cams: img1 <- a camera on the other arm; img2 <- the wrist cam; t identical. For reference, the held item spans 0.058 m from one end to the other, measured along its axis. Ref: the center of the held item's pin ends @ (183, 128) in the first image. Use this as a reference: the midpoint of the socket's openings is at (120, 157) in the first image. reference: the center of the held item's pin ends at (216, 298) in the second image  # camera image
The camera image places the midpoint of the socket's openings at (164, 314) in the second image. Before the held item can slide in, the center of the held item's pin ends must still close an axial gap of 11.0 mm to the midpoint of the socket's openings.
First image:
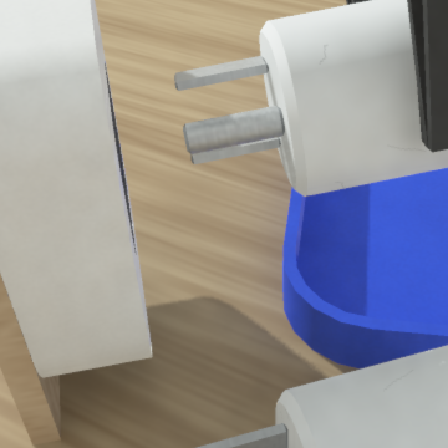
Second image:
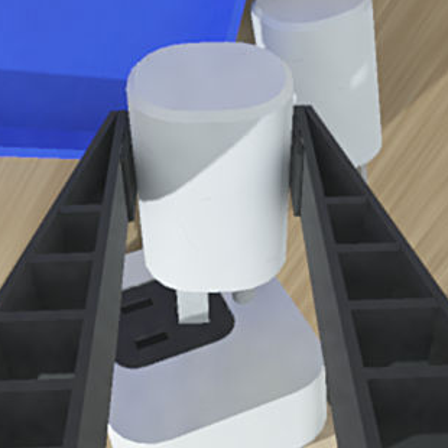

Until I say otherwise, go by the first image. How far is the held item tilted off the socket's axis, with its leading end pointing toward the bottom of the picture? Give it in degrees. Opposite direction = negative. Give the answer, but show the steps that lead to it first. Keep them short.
Leading end at (183, 128)
30 mm back along its center line: (367, 91)
If it were straight, that would be at (364, 100)
The difference has a component of 8.7 px toward the top of the picture
At about 6.21 px/mm, that's 8.7 / 6.21 = 1.4 mm
Its back end leans asin(1.4 / 30) = 3° that way, so its leading end points toward the bottom of the picture
Final answer: 3
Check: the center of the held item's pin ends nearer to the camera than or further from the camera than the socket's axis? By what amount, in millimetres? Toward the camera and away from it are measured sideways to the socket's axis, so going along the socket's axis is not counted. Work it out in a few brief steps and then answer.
The first image: leading end at (183, 128), socket at (120, 157)
The second image: leading end at (216, 298), socket at (164, 314)
Let g be the gap along the axis, d the offset away from the first image's camera, and s the offset downward in the first image
s ≈ -3.2 mm
In the first image it looks 10.6 mm out along the axis: 1.0 g + 0.02 d = 10.6
In the second image it looks 12.2 mm across the axis (right is positive): -0.88 d + 0.47 s = 12.2
Solving: g = 10.9 mm, d = -15.6 mm
Final answer: nearer, 15.6 mm
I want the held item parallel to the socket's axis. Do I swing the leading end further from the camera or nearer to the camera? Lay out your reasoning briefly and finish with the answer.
If it were straight, the held item would be seen about 94° from end-on
It's seen about 88° from end-on
Its back end leans 94 - 88 = 6° nearer to the camera, so its leading end points further from the camera
Final answer: nearer
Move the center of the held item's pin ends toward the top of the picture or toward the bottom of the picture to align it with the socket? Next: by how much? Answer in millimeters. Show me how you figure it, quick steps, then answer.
Leading end at (183, 128), socket at (120, 157)
Gap along the axis ≈ 11.0 mm
Pushed straight in, it lands at (115, 138)
Its miss has a component of 19.4 px toward the top of the picture
Scale that way ≈ 5.98 px/mm
Offset = 19.4 / 5.98 = 3.2 mm
Final answer: down, 3.2 mm
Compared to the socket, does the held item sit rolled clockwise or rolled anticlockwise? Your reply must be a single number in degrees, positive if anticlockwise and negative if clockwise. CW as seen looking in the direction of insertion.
-19
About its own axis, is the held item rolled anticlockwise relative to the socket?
no
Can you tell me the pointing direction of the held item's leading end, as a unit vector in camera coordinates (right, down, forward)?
[-0.98, 0.20, -0.02]
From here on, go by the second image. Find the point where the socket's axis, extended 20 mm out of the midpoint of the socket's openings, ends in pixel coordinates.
(152, 251)
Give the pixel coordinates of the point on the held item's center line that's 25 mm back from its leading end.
(214, 215)
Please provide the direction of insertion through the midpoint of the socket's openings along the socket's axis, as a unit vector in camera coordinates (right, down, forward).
[0.10, 0.84, 0.54]
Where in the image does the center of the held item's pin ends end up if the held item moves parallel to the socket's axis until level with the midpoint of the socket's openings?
(221, 333)
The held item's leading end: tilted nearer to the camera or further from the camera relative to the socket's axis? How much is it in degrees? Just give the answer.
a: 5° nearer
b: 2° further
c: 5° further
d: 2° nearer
c
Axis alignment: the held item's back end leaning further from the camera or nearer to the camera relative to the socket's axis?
nearer
